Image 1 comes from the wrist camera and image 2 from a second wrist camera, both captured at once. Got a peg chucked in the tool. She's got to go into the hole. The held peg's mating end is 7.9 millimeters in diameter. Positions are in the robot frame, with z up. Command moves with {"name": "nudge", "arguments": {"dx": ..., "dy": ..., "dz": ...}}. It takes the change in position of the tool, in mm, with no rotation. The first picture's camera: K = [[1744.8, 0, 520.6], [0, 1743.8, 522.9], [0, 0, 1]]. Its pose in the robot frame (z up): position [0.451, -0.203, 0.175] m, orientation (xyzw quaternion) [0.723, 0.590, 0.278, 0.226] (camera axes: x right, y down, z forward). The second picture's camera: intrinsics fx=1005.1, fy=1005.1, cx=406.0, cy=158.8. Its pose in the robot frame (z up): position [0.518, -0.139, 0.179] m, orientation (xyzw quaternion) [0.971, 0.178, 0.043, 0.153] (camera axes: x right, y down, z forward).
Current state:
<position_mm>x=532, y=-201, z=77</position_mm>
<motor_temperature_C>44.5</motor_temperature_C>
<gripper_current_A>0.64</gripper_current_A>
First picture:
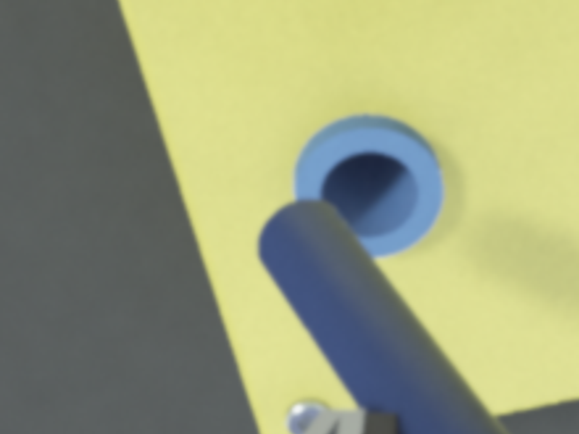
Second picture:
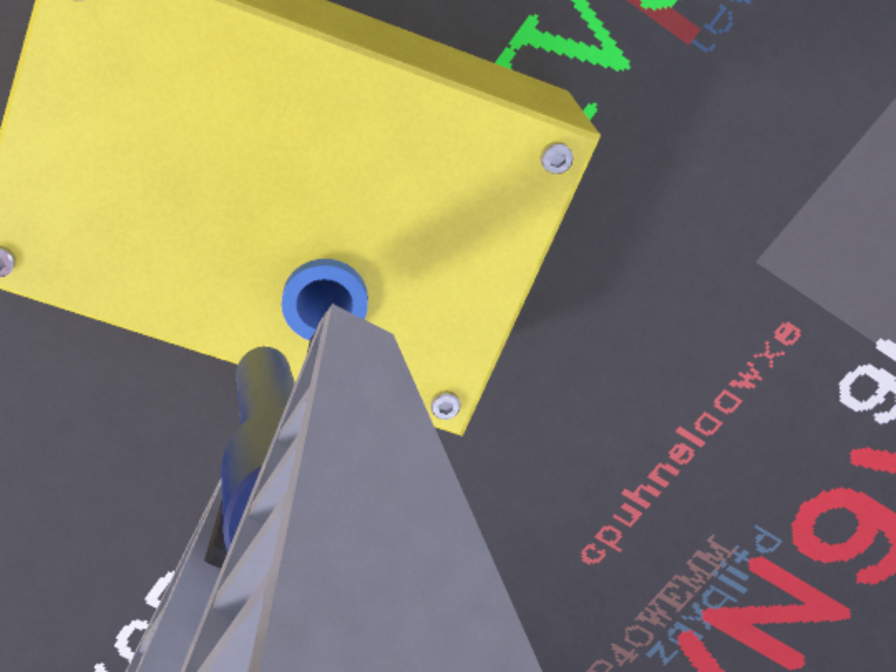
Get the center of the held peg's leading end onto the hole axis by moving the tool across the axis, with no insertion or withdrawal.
{"name": "nudge", "arguments": {"dx": 7, "dy": 6, "dz": 0}}

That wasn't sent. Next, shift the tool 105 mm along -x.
{"name": "nudge", "arguments": {"dx": -105, "dy": 0, "dz": 0}}
